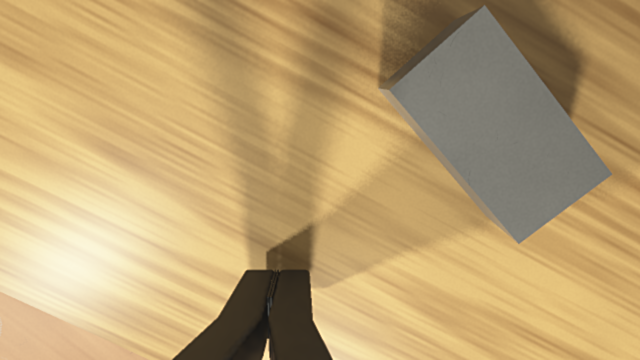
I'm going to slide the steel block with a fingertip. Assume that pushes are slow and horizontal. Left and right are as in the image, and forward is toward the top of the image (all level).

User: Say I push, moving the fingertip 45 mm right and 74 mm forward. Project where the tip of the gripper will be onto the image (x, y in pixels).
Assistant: (432, 49)

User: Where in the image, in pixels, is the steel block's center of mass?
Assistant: (485, 127)

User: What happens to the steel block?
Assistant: It slides, and turns clockwise by about 45° (seen from above).

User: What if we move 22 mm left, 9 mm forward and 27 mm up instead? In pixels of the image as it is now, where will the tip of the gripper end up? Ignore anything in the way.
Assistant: (180, 309)

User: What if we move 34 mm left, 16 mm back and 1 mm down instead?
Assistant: (179, 328)

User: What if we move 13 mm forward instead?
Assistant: (276, 250)
